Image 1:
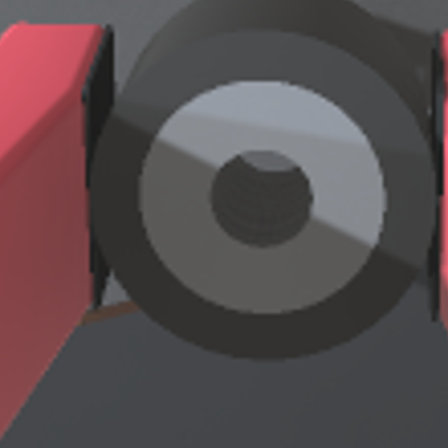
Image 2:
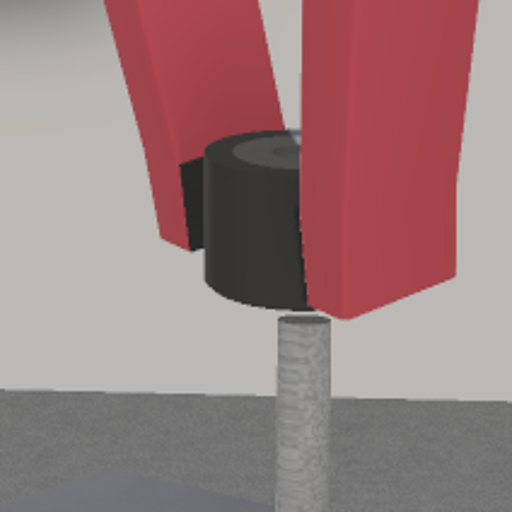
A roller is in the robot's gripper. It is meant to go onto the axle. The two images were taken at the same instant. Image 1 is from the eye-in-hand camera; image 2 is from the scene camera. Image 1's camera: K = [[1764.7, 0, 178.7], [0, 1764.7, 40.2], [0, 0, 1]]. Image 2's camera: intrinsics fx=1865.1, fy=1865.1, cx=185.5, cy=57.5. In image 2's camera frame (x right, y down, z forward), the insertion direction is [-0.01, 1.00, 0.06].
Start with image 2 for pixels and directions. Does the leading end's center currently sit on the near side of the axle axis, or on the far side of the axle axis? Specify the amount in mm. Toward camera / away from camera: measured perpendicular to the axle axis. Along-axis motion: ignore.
1.9 mm to the near side
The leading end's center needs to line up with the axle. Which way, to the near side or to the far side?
far side
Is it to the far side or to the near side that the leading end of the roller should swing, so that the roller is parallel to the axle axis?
near side
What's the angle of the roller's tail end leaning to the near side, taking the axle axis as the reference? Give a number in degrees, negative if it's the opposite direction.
8
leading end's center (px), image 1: [274, 128]
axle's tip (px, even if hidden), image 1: [278, 95]
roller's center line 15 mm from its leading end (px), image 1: [265, 175]
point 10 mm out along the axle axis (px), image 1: [261, 114]
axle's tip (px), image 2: [304, 319]
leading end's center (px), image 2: [297, 281]
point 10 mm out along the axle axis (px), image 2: [305, 259]
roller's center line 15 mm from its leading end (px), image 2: [298, 192]
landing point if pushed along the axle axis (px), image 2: [297, 321]
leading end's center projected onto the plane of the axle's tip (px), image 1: [285, 115]
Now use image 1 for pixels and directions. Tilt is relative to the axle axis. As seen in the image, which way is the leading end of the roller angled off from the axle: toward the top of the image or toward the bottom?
top
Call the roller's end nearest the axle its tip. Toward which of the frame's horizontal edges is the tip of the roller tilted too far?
Toward the top edge
